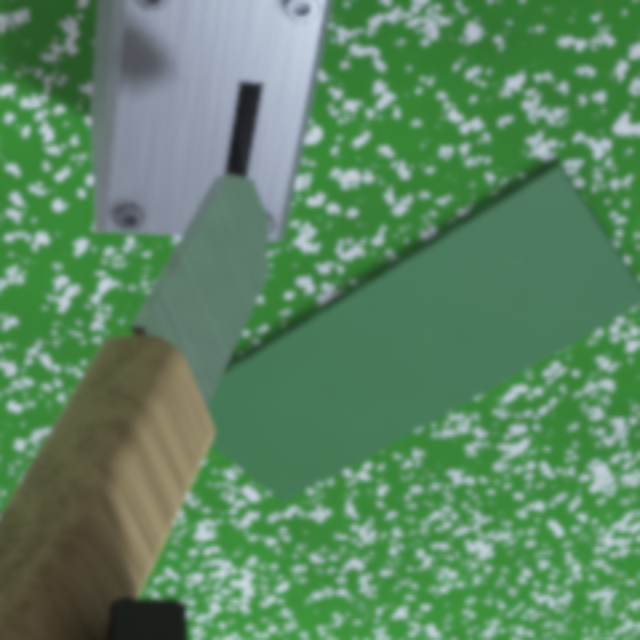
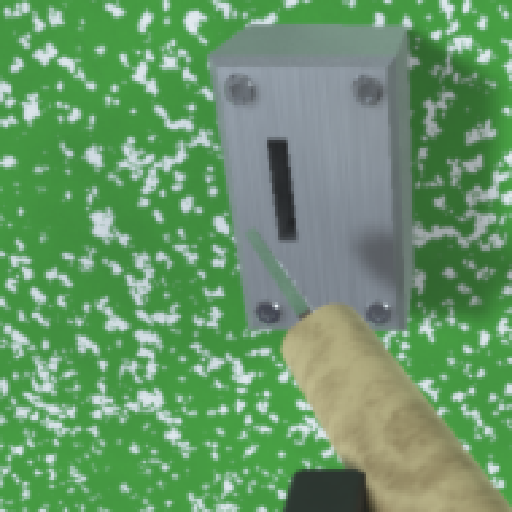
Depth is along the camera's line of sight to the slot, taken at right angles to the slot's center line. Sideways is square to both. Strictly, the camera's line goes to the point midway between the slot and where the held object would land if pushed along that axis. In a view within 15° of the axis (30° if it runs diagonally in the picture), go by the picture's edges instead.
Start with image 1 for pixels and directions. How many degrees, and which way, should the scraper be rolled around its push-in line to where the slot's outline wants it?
28° clockwise.
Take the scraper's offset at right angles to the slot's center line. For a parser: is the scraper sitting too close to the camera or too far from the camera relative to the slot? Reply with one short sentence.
It is too close to the camera.
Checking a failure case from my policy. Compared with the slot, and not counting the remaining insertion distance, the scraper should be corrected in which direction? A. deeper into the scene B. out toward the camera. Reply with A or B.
A
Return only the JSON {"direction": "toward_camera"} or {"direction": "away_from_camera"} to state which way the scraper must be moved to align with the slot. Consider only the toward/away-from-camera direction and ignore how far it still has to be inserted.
{"direction": "away_from_camera"}
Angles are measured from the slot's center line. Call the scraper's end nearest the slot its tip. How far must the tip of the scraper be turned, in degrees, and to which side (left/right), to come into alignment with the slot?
22 degrees, left
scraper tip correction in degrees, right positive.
-22
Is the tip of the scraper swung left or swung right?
It's swung right.
